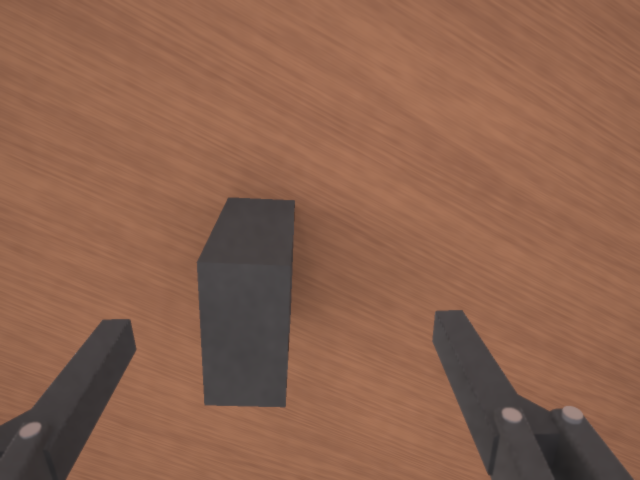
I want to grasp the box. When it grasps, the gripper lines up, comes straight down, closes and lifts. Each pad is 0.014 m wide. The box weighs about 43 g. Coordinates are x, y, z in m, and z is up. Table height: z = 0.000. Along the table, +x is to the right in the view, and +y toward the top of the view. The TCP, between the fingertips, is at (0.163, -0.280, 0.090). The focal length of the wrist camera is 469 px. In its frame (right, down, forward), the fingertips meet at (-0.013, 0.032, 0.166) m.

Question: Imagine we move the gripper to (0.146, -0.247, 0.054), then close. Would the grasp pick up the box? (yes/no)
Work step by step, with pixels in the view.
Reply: Open fingertips: (107, 213) and (375, 207)
Their height above the table: 0.054 m
Way in: clear.
Between the pads: nothing. They close 0.005 m to the side of it.
Answer: no

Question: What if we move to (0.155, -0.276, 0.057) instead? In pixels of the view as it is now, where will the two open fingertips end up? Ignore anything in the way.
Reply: (138, 281) and (394, 275)

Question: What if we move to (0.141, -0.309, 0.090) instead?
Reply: (86, 402) and (367, 394)

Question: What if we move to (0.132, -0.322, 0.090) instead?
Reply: (69, 428) and (344, 419)

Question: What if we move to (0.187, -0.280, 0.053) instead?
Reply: (221, 283) and (468, 277)
